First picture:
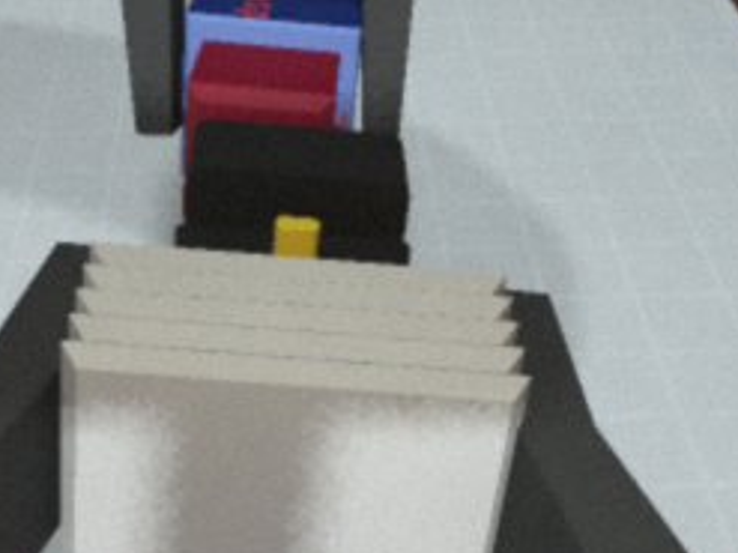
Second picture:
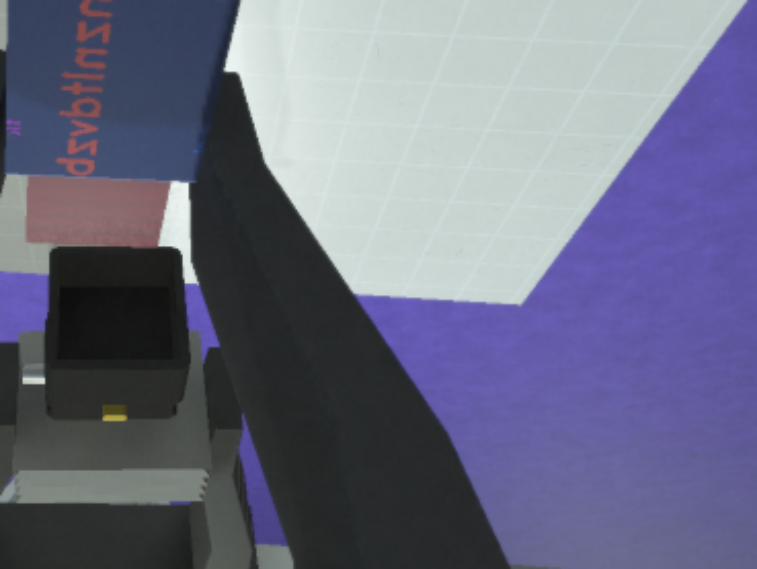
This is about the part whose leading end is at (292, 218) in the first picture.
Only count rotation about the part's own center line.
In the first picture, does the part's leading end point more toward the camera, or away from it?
Away
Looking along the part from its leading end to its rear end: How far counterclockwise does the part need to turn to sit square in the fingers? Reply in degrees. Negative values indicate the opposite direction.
0
